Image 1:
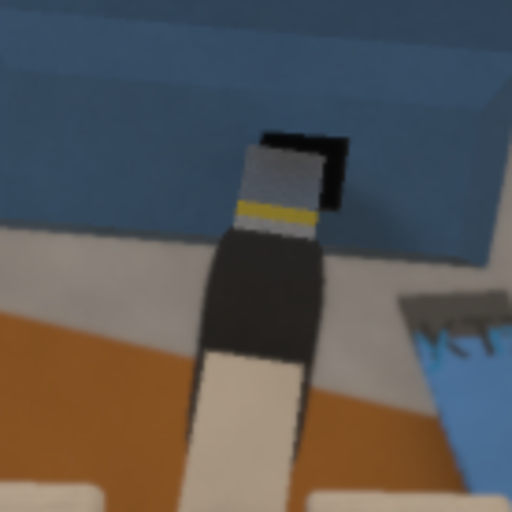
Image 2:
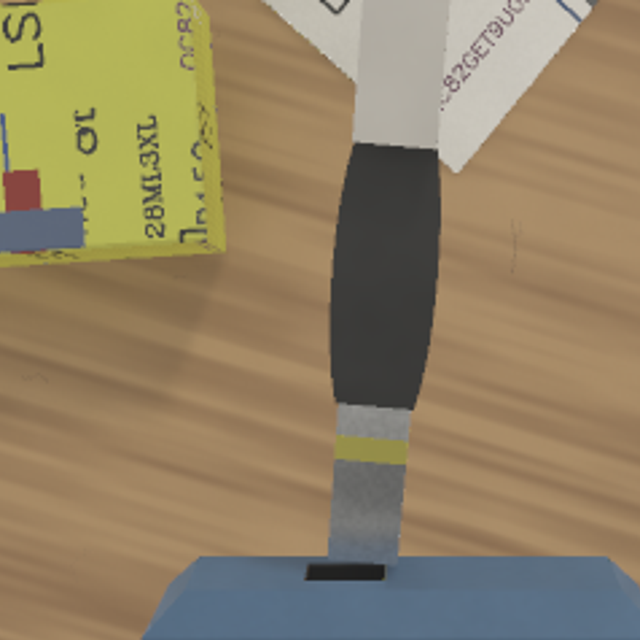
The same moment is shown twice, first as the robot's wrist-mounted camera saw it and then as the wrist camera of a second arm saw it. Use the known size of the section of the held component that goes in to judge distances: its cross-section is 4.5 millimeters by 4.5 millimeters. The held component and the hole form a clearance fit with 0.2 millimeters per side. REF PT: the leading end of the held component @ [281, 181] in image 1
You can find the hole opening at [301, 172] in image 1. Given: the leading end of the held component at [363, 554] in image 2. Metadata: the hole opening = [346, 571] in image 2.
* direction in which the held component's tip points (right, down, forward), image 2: [-0.09, 0.93, 0.36]
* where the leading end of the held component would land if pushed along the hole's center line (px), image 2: [363, 571]

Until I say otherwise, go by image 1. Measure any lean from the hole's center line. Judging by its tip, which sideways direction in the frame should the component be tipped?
Left

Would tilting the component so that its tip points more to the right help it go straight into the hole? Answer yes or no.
no
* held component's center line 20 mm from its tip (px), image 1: [252, 374]
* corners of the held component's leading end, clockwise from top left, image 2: [330, 543], [398, 549], [397, 566], [327, 559]
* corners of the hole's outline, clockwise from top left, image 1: [263, 132], [347, 140], [337, 210], [255, 203]
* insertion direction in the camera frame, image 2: [0.00, 0.94, 0.33]
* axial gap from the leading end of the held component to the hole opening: 1.1 mm

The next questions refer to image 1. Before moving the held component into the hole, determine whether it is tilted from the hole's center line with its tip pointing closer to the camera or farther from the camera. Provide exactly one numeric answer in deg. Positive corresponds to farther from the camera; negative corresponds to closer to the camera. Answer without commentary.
2
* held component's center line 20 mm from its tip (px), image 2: [389, 236]
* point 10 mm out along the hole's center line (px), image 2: [344, 416]
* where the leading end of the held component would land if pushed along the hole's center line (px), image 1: [281, 171]
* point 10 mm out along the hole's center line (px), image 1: [302, 268]
